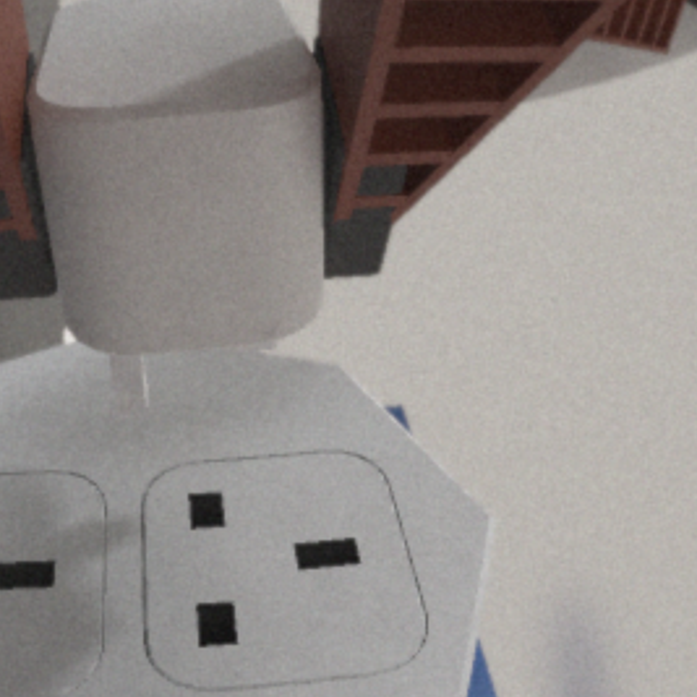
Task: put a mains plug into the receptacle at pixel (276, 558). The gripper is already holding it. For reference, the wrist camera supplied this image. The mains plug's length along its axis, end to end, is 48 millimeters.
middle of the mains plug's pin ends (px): (197, 350)
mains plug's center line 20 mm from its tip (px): (186, 233)
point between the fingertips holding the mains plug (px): (183, 230)
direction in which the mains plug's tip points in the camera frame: [0.06, 0.84, 0.54]
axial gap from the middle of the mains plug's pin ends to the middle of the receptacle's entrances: 22.9 mm
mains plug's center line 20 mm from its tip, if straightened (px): (189, 232)
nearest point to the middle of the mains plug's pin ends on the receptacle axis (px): (276, 444)
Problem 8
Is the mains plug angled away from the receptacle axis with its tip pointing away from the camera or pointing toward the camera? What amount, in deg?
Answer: 0.0°
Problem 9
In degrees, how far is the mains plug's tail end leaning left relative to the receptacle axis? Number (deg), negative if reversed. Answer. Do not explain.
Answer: 1.2
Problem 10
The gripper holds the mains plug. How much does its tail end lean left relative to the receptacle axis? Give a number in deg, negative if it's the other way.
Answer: 1.2
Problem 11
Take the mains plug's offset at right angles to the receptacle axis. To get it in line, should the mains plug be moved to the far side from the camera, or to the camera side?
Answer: To the camera side, 21.1 mm.
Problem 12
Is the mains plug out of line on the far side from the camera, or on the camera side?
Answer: On the far side from the camera, 21.1 mm.
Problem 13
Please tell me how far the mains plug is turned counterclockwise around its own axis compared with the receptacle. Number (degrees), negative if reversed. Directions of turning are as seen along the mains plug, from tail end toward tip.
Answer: 0.3
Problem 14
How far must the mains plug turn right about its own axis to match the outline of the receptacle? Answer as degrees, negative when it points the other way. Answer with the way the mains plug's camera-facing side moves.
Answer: -0.3
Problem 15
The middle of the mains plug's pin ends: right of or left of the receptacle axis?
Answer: left
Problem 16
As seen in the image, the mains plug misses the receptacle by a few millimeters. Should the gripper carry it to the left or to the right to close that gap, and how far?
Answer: To the right, 10.5 mm
